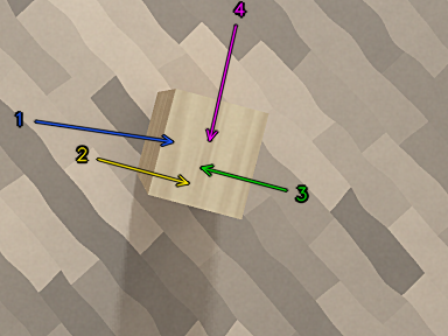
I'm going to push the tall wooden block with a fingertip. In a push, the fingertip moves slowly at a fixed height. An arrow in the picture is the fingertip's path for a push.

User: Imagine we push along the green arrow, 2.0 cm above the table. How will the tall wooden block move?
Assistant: It slides, and turns clockwise by about 15° (seen from above).
